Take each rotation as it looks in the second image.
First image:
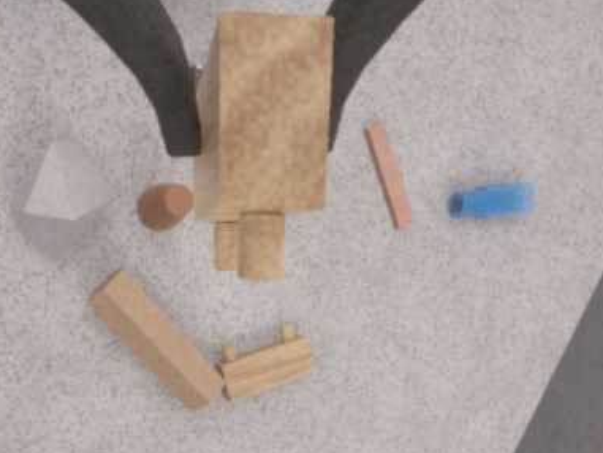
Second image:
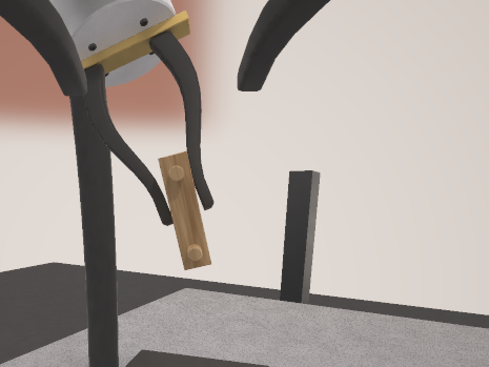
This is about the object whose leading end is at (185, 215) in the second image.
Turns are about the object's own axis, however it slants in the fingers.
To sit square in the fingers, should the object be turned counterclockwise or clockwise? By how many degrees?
8° counterclockwise

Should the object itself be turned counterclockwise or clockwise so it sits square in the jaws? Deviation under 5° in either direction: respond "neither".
counterclockwise
